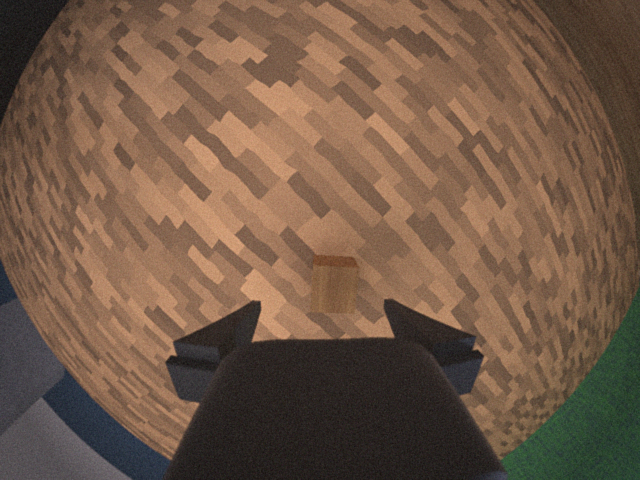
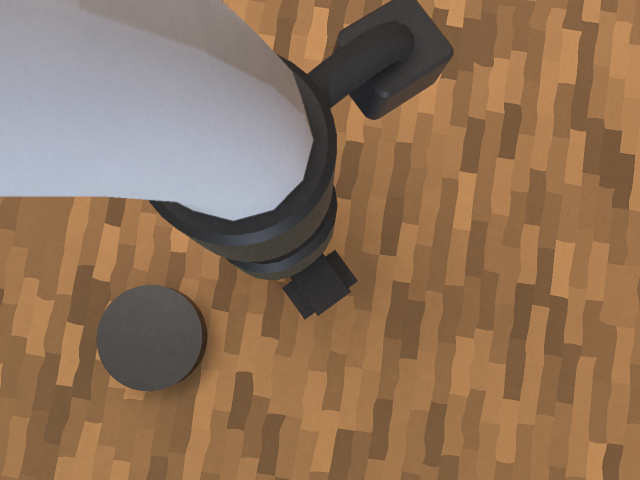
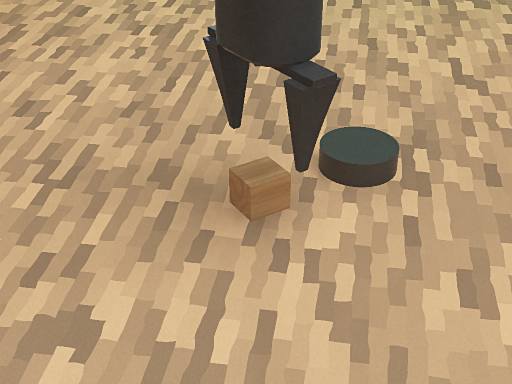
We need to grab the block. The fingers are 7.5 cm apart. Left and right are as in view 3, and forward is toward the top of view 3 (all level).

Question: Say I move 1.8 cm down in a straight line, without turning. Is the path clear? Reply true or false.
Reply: true
